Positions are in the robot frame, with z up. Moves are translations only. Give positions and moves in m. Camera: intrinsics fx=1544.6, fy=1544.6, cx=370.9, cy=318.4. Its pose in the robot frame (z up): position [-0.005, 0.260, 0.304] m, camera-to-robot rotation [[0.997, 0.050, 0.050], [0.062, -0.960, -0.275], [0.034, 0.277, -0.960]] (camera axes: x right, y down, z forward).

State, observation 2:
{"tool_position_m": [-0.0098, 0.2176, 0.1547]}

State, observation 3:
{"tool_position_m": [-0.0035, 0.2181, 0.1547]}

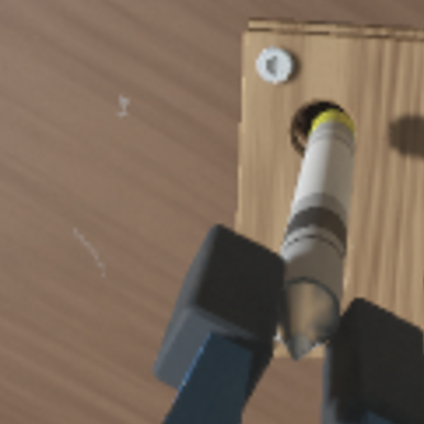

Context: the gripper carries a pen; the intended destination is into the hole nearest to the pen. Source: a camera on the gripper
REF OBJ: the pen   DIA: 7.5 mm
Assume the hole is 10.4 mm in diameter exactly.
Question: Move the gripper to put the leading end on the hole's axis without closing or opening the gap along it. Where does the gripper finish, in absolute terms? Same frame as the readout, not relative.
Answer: [-0.0050, 0.2161, 0.1547]
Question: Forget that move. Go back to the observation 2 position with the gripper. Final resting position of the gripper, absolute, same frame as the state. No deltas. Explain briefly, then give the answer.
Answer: Now at [-0.0035, 0.2181, 0.1547]
Move by [-0.0063, -0.0005, 0.0000]
x: -0.0035 - 0.0063 = -0.0098
y: 0.2181 - 0.0005 = 0.2176
z: 0.1547 + 0.0000 = 0.1547
=> [-0.0098, 0.2176, 0.1547]
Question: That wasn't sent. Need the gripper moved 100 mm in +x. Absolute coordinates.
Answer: [0.0965, 0.2181, 0.1547]
